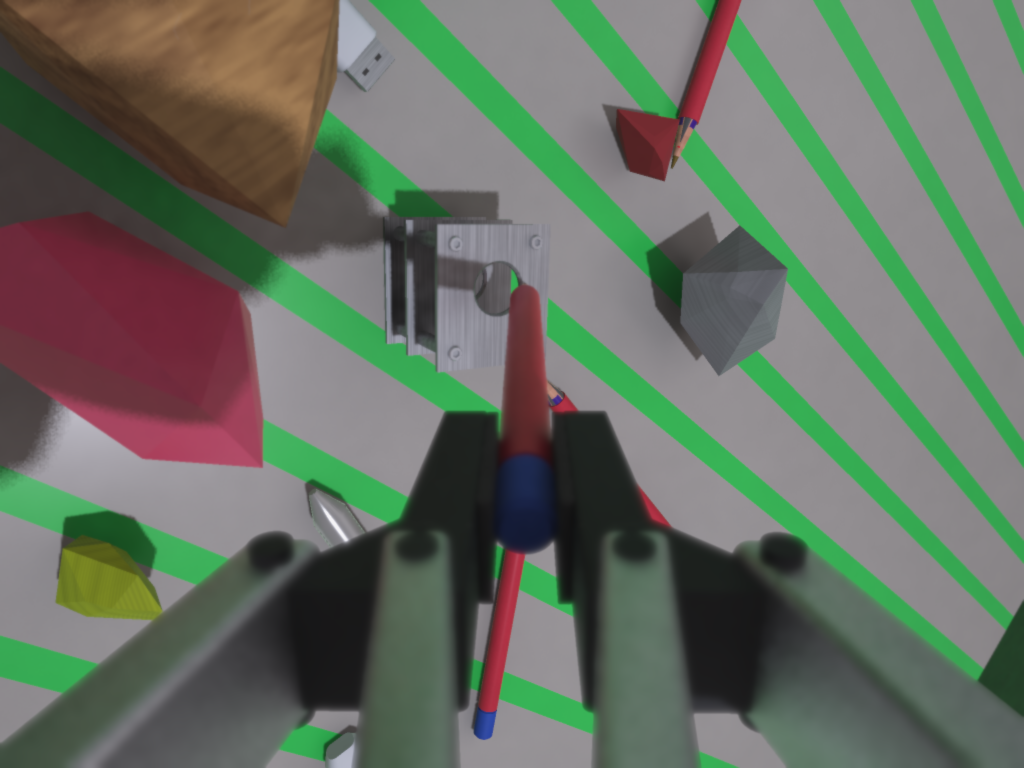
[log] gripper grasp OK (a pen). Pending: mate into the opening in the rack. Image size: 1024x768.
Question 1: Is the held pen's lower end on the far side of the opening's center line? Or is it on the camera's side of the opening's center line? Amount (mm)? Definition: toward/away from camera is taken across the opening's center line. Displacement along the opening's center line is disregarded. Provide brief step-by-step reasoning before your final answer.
Leading end at (524, 284), opening at (498, 289)
Gap along the axis ≈ 0.4 mm
Pushed straight in, it lands at (524, 283)
Its miss has a component of 23.6 px away from the camera
Scale that way ≈ 2.79 px/mm
Offset = 23.6 / 2.79 = 8.5 mm
Answer: 8.5 mm to the far side
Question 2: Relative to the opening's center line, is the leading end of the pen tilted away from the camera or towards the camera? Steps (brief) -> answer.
Leading end at (524, 284)
50 mm back along its center line: (525, 328)
If it were straight, that would be at (623, 309)
The difference has a component of 74.1 px towards the camera
At about 3.23 px/mm, that's 74.1 / 3.23 = 22.9 mm
Its rear end leans asin(22.9 / 50) = 27° that way, so its leading end points away from the camera
Answer: away
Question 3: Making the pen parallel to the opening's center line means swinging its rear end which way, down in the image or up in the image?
up
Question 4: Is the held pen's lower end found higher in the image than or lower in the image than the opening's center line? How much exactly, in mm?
3.5 mm higher
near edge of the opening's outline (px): (476, 283)
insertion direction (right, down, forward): [-0.49, -0.24, 0.84]
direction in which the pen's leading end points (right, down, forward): [0.02, -0.35, 0.94]
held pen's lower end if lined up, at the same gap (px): (499, 289)
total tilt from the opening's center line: 31°
